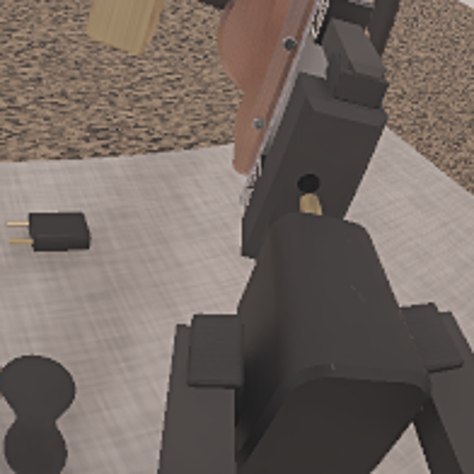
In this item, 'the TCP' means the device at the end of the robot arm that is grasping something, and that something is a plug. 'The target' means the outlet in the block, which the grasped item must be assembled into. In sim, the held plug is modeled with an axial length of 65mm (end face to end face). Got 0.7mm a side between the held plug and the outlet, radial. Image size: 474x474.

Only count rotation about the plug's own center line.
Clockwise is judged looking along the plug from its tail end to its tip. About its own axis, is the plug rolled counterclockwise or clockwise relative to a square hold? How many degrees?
15° clockwise
